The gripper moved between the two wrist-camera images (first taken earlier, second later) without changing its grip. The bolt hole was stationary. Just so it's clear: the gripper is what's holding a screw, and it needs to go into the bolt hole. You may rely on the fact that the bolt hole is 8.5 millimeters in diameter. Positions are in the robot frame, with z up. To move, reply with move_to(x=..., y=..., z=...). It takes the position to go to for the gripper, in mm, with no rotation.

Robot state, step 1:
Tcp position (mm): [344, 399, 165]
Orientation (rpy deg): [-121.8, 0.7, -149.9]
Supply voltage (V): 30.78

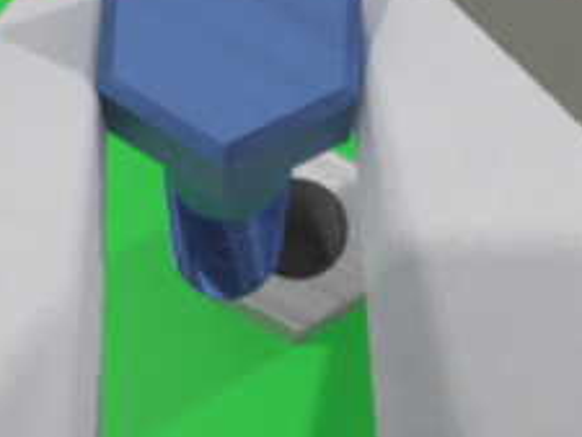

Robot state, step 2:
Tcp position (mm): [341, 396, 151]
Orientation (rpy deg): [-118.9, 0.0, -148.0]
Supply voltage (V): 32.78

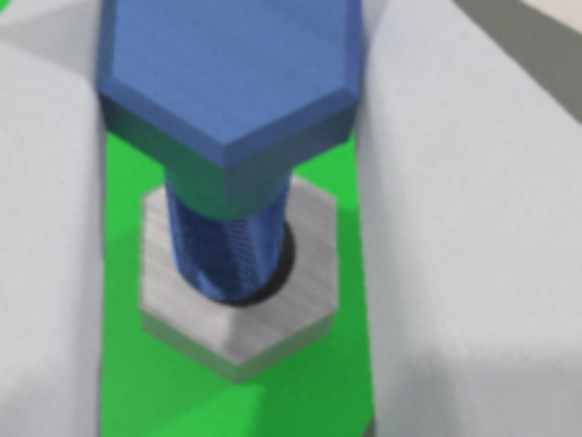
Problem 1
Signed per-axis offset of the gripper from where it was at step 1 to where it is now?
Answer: [-3, -3, -14]
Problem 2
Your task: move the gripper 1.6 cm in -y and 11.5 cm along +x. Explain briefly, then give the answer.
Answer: Now at [341, 396, 151]
Move by [115, -16, 0]
x: 341 + 115 = 456
y: 396 - 16 = 380
z: 151 + 0 = 151
Final answer: move_to(x=456, y=380, z=151)
